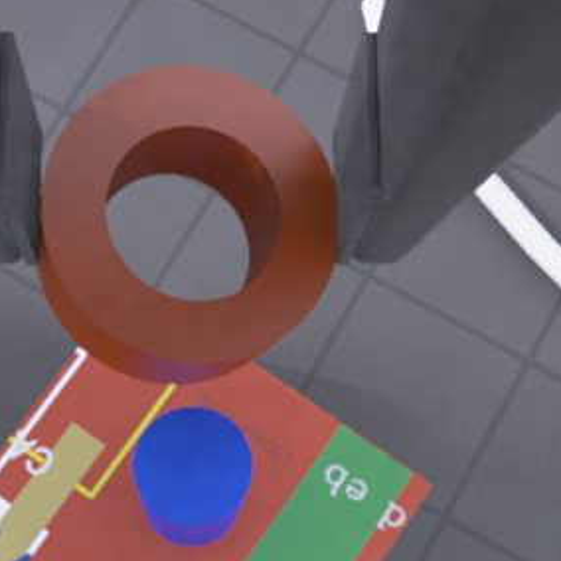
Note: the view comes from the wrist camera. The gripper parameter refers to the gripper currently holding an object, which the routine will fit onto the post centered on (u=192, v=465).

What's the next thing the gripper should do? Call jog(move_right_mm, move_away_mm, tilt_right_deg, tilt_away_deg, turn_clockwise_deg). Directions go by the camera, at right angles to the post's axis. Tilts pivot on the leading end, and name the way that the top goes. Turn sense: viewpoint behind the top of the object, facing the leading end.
jog(2.2, -27.1, -11, 5, 0)
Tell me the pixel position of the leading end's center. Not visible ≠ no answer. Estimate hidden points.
[171, 251]
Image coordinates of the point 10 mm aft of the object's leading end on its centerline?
[185, 228]
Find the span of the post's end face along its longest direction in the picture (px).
120
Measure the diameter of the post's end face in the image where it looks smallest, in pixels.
118
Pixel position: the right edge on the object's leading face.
[301, 256]
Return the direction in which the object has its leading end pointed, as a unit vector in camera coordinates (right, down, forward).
[-0.19, 0.10, 0.98]
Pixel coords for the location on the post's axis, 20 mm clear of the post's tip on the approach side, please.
[193, 435]
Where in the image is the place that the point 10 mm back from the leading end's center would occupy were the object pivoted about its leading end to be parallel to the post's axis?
[170, 220]
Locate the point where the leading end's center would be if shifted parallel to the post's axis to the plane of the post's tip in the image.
[172, 268]
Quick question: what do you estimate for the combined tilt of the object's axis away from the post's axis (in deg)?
11.7
